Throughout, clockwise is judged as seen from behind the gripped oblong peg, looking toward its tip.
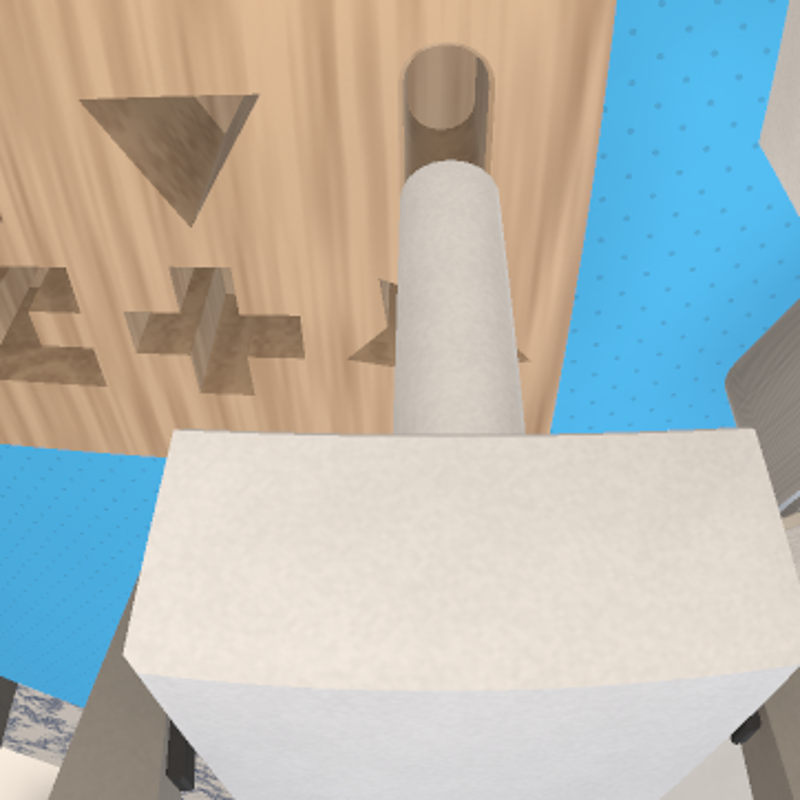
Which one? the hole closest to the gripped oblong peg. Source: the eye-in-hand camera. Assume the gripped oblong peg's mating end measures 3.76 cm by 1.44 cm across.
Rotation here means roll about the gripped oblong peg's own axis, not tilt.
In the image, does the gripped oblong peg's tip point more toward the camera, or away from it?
Away
